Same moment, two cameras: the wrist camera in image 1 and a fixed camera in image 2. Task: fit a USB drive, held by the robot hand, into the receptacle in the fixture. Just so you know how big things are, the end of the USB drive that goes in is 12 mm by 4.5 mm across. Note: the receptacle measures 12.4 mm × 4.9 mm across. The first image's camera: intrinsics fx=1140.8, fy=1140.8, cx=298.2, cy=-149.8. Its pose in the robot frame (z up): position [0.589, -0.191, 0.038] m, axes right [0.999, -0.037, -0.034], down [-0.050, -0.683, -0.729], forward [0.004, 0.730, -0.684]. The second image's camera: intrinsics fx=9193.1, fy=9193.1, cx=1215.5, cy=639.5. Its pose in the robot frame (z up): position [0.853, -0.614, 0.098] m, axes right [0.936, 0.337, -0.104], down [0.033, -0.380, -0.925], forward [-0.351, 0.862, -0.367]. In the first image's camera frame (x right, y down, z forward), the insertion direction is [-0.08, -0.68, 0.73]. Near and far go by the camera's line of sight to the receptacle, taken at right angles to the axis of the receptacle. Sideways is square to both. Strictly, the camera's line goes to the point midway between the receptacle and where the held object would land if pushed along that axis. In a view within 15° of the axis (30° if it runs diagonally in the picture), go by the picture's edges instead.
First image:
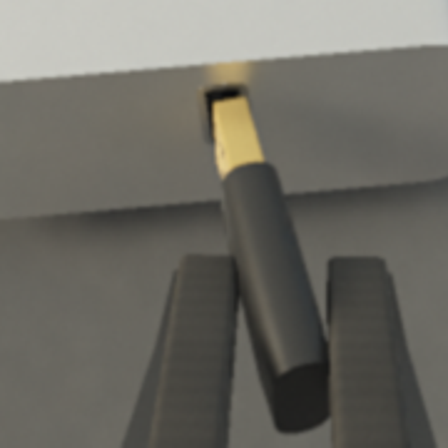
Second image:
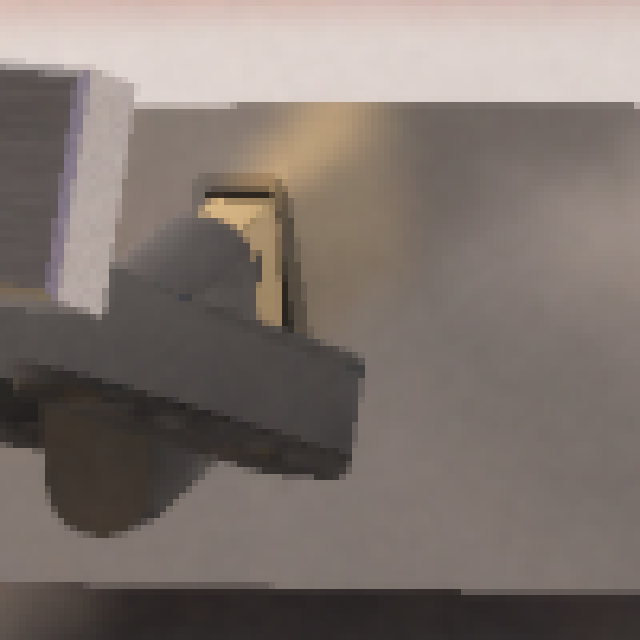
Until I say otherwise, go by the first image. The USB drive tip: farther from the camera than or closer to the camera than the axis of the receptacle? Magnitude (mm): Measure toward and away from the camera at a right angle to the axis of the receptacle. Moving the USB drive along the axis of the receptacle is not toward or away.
closer, 0.1 mm

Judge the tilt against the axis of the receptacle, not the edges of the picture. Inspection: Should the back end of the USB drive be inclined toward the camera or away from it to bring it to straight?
The back end should be inclined 8.1° away from the camera.

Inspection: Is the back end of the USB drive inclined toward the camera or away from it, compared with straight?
The back end is inclined 8.1° toward the camera.

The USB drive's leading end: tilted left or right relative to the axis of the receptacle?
left

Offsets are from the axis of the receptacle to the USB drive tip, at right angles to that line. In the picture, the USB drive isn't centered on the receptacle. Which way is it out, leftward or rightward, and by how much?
Rightward, 0.7 mm

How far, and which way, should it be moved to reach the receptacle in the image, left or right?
0.7 mm left

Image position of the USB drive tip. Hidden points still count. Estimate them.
(231, 129)

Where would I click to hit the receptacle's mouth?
(225, 114)

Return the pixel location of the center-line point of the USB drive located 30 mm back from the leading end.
(282, 321)

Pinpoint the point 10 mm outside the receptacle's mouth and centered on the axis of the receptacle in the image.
(227, 178)

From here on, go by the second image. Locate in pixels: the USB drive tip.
(248, 288)

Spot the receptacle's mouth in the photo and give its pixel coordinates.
(252, 276)

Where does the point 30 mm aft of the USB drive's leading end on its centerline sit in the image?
(134, 392)

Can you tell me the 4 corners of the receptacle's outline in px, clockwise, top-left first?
(205, 188), (273, 188), (299, 364), (232, 363)

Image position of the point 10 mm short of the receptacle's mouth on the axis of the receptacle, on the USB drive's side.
(193, 329)

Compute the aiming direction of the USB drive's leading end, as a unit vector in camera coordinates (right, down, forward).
[0.14, -0.26, 0.96]

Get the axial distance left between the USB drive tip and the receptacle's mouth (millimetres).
2.4 mm

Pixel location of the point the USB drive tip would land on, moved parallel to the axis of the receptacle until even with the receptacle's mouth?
(262, 275)

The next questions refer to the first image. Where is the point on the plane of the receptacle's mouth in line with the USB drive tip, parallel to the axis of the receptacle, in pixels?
(230, 114)

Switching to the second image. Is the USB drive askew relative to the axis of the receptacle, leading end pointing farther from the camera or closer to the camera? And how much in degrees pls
farther, 12.6°

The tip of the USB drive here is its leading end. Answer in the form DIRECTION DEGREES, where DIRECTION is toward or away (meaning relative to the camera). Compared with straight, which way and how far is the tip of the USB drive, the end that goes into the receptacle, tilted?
away 12.6
